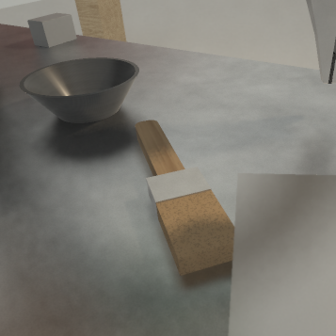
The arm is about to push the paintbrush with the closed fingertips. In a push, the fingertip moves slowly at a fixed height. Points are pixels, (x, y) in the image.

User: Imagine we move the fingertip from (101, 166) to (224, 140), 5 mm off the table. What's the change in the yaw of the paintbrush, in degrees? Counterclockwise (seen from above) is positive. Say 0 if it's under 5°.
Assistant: -42
